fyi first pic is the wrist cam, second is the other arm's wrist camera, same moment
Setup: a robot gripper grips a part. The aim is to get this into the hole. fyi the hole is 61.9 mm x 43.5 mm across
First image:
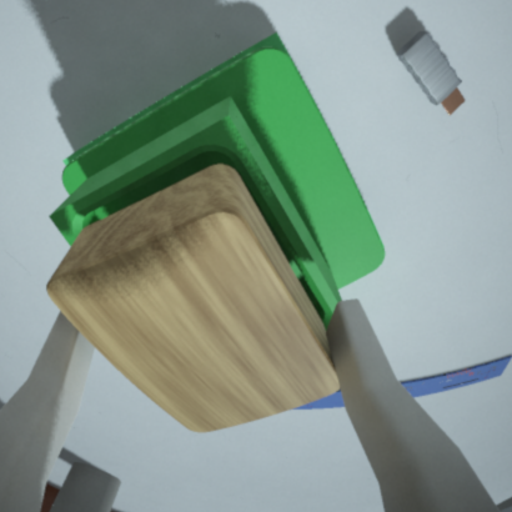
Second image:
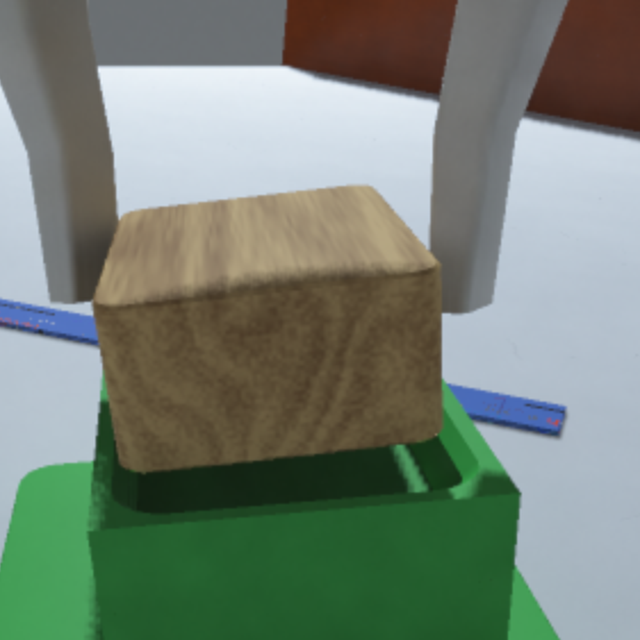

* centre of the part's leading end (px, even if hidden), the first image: (210, 293)
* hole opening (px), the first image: (208, 285)
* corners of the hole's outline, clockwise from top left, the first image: (71, 224), (220, 144), (332, 325), (199, 373)
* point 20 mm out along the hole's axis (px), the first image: (201, 342)
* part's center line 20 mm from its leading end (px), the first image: (209, 353)
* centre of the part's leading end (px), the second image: (268, 379)
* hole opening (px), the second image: (274, 401)
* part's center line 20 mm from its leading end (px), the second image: (255, 242)
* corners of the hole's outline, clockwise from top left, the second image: (131, 345), (379, 325), (473, 479), (126, 509)
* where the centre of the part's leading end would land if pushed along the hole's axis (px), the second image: (269, 401)
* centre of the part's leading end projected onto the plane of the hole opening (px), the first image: (211, 285)
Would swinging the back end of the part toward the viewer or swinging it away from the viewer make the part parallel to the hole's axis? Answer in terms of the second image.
toward
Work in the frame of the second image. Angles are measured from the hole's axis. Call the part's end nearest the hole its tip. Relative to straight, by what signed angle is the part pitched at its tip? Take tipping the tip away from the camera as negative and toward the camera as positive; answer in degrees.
+2°
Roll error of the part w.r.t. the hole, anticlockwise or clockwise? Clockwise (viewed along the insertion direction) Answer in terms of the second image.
clockwise
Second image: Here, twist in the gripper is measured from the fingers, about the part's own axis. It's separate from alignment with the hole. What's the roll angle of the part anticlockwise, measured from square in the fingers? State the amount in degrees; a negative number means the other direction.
29
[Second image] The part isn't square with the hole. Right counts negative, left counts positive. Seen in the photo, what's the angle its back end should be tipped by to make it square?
-3°
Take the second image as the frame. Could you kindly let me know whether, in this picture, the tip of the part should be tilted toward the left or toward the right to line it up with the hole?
The tip should be tilted toward the left.
